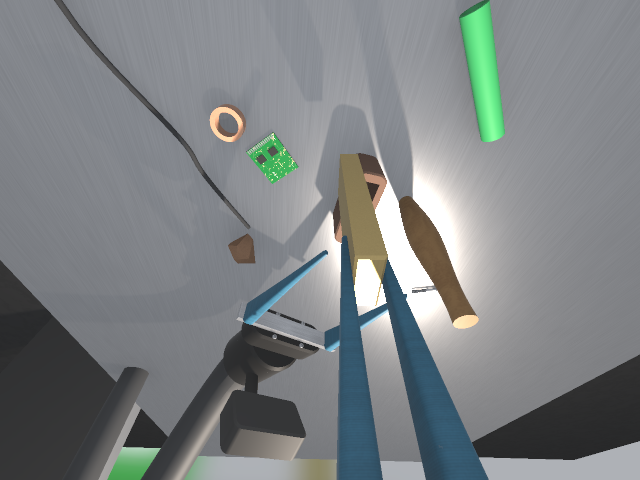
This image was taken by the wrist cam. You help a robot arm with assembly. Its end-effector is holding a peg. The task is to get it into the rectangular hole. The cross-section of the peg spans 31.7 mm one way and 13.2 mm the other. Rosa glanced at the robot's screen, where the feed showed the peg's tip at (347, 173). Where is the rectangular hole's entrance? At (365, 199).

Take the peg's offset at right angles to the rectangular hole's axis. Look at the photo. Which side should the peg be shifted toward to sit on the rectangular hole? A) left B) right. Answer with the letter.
B
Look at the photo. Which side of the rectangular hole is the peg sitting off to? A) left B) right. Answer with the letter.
A
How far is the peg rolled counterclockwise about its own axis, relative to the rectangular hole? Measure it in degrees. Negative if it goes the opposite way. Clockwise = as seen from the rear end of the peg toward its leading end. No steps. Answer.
13.4
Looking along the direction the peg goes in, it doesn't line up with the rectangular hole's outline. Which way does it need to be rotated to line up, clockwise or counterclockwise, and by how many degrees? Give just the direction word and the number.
clockwise 13.4
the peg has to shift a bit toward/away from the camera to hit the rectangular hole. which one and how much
away, 33 mm
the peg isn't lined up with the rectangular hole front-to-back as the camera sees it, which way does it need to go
back, away from the camera
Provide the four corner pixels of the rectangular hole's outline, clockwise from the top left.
(364, 181), (379, 184), (366, 215), (352, 212)
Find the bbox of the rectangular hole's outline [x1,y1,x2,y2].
[352, 181, 379, 215]
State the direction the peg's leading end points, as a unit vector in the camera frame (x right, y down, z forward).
[0.01, -0.63, 0.77]
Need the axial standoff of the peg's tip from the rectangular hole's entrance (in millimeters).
11 mm
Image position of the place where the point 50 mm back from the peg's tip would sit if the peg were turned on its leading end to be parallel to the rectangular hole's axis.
(353, 207)
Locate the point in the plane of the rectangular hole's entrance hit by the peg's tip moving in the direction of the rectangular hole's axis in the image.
(346, 167)
